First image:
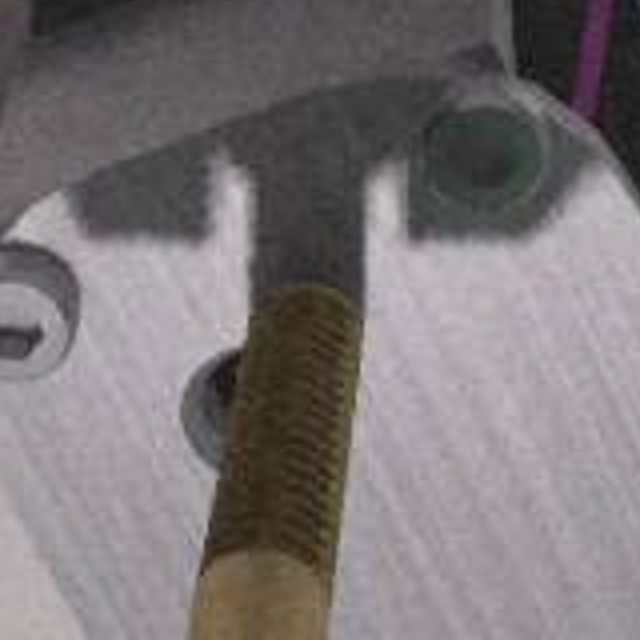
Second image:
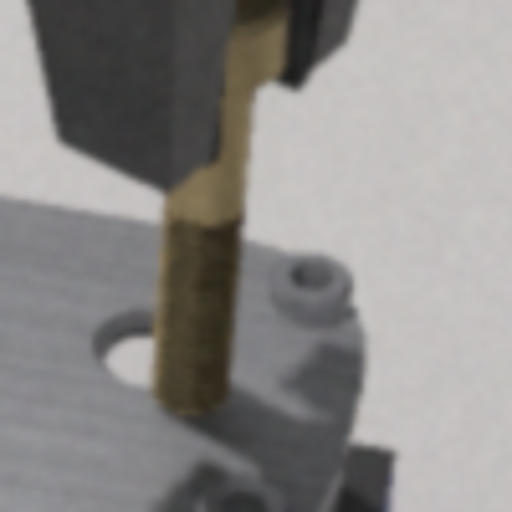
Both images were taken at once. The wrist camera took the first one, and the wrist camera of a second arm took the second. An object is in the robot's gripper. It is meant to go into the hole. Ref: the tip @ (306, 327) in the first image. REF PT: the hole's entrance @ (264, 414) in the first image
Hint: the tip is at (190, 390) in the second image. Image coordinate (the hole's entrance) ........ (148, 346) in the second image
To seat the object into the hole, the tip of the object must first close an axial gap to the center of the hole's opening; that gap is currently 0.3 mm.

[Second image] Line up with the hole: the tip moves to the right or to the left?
left
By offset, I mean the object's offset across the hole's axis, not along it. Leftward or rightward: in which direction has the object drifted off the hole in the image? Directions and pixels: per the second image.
Rightward
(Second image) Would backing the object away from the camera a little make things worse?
No
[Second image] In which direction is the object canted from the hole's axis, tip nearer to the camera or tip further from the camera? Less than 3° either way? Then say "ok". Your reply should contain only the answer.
ok
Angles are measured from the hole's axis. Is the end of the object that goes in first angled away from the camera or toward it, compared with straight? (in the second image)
toward
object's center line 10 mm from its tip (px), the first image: (283, 473)
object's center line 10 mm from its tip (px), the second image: (198, 284)
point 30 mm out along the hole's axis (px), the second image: (158, 22)
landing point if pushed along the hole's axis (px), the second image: (190, 393)
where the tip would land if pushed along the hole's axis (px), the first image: (307, 323)
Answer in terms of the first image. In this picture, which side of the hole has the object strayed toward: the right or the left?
It has strayed toward the right.
